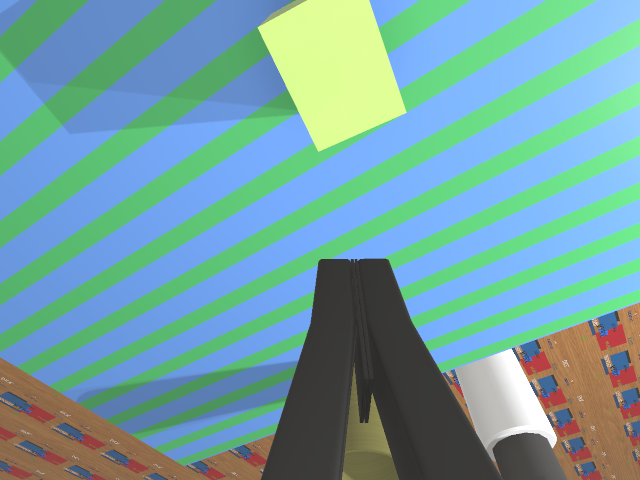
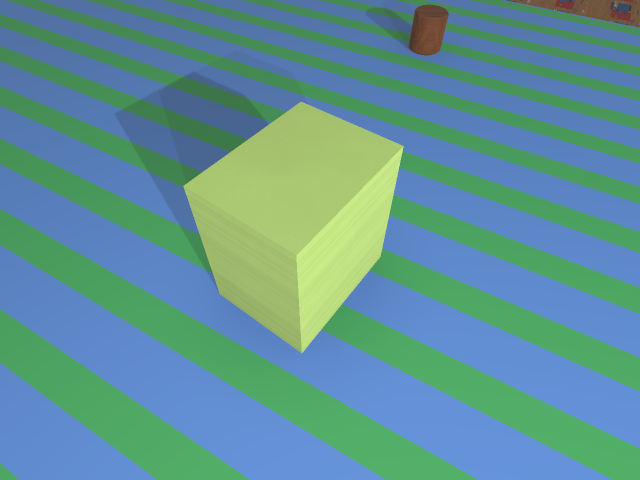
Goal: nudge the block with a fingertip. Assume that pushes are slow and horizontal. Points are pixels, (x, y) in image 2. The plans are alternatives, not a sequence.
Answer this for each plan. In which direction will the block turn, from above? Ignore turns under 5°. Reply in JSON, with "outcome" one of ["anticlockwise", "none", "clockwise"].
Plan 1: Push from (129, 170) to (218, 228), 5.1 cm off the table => {"outcome": "anticlockwise"}
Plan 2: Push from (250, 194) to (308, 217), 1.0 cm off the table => {"outcome": "clockwise"}
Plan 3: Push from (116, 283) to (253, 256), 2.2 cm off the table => {"outcome": "none"}
